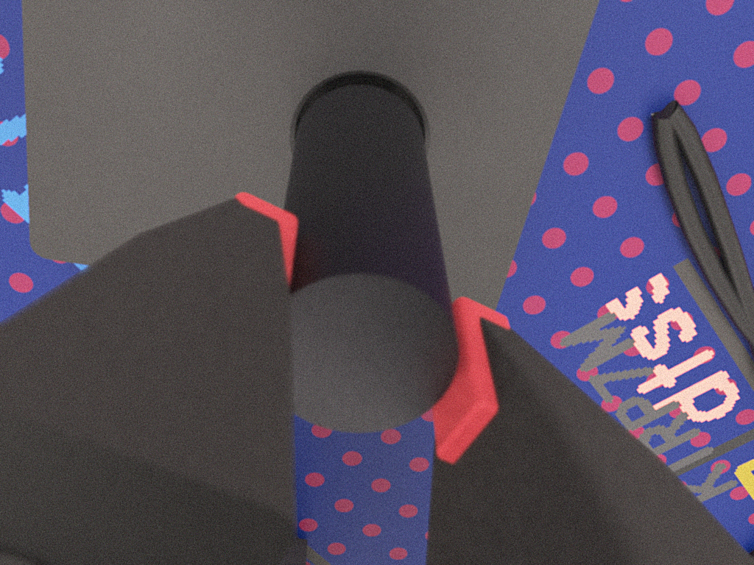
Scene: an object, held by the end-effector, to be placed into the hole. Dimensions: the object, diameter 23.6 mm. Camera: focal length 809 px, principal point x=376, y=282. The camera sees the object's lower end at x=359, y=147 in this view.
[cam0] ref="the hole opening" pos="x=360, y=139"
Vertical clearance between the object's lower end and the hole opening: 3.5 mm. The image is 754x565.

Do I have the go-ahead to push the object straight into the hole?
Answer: Yes. It's lined up and straight, so slide it straight in.

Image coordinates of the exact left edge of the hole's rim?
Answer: x=294, y=139

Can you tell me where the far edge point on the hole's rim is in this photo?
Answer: x=360, y=198

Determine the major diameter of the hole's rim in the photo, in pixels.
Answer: 131

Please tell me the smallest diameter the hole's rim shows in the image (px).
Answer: 123

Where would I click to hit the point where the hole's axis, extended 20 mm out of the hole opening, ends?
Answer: x=360, y=186

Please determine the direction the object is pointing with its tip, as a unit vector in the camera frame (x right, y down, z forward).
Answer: [-0.02, -0.53, 0.85]

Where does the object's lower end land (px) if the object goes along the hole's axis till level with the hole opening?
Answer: x=359, y=139

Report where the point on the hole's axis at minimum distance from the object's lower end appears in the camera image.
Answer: x=360, y=147
